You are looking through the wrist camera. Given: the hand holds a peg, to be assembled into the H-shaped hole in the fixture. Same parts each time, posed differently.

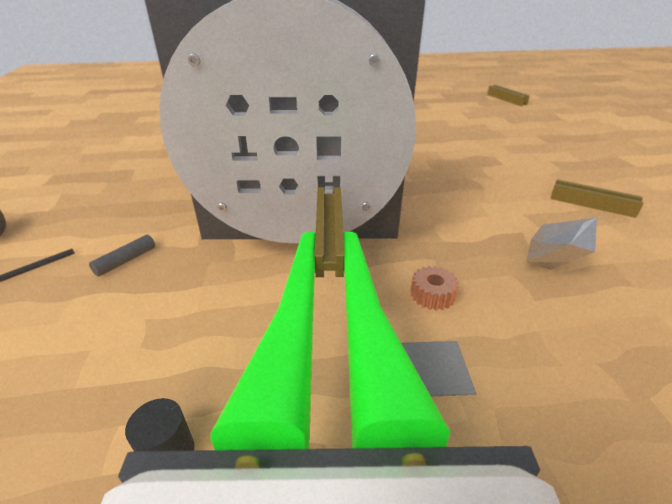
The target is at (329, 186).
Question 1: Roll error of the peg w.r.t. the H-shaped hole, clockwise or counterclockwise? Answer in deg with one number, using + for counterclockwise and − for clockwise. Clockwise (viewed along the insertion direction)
0.0

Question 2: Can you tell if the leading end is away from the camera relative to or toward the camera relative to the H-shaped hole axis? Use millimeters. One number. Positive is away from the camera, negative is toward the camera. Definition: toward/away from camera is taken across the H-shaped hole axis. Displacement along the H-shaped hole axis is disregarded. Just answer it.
0.0

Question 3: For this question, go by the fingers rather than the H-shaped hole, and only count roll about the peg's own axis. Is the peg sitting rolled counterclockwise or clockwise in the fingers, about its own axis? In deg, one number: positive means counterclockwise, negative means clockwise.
0.0
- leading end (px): (329, 197)

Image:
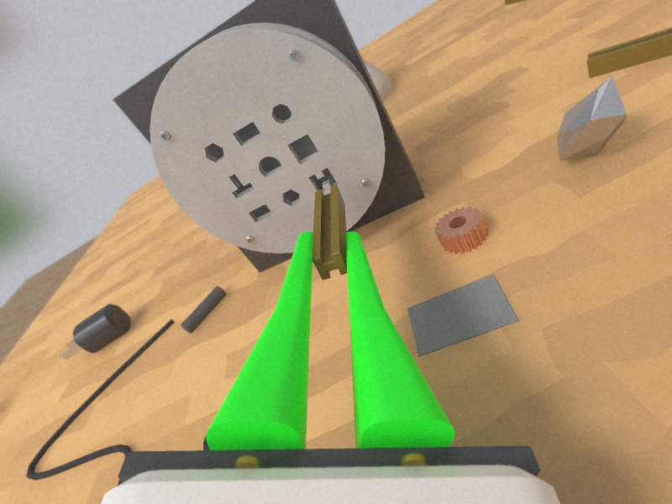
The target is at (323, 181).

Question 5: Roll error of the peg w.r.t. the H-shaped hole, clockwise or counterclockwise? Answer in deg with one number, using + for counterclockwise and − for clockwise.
-9.2

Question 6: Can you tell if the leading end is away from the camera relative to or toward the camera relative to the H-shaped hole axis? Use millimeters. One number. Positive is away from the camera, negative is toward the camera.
-2.1

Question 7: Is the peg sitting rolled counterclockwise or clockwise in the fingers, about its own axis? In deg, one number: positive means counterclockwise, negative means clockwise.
19.9
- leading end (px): (330, 197)

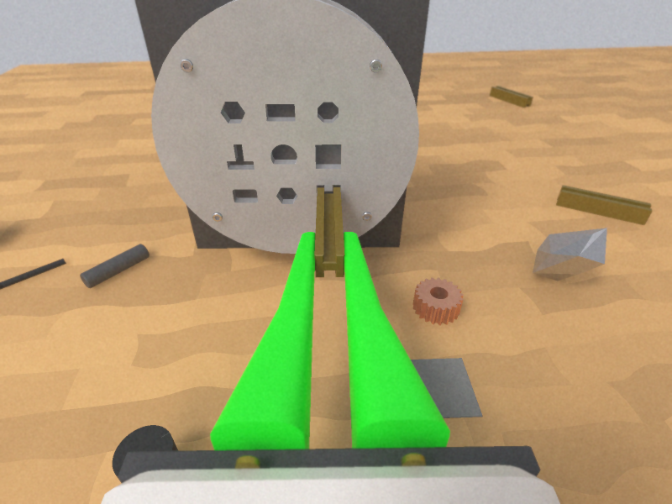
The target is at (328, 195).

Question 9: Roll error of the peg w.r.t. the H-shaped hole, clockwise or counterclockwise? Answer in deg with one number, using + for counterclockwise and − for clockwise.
0.0

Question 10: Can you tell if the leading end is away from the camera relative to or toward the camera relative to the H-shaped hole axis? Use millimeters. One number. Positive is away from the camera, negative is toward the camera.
0.0

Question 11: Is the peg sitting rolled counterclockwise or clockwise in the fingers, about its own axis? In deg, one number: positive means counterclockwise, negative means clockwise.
0.0
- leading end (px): (328, 197)

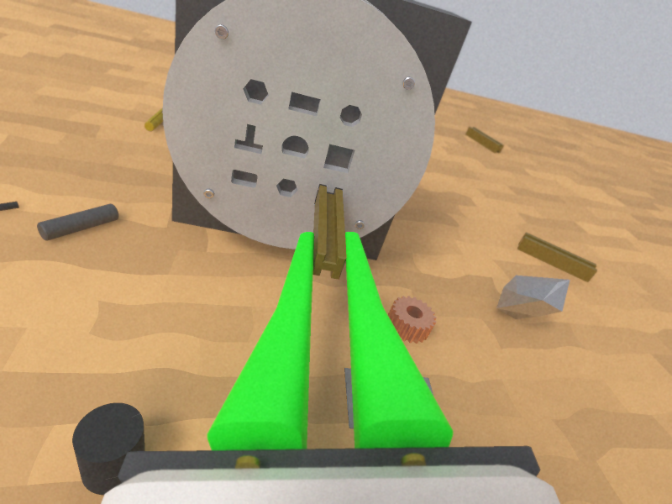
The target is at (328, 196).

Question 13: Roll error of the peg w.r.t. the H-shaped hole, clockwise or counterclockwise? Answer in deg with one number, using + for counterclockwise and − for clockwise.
0.0

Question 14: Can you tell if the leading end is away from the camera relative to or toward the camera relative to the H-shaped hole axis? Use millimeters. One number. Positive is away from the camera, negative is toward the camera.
0.0

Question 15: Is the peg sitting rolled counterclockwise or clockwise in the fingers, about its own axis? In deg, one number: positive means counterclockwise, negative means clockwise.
-14.2
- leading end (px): (328, 197)

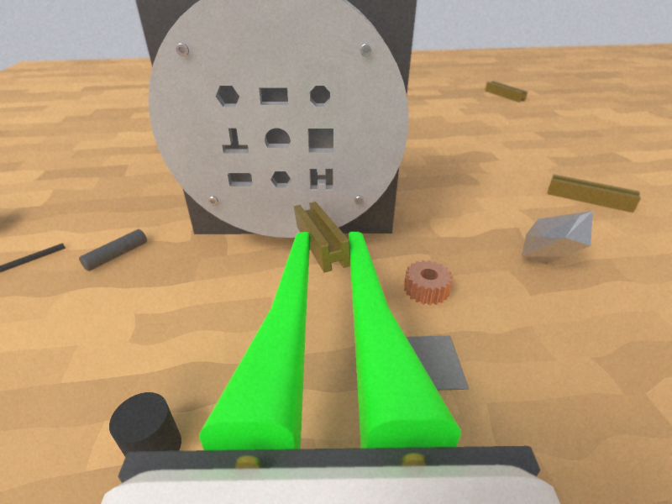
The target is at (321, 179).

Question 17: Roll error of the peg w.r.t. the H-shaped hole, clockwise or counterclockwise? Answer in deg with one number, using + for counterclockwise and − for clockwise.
5.2

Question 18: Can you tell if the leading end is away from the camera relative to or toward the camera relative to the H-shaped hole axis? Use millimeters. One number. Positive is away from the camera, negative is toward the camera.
12.8

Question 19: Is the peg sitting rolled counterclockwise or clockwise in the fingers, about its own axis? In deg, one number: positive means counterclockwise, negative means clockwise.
7.0
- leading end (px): (306, 214)
